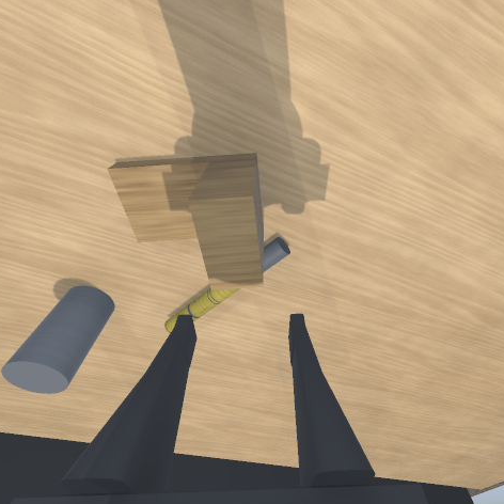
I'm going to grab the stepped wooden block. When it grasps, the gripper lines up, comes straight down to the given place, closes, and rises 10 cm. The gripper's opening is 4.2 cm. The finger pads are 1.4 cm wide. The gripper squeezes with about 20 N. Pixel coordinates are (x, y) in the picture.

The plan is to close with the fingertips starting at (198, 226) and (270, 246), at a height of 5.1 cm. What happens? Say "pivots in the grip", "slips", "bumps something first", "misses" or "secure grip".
secure grip
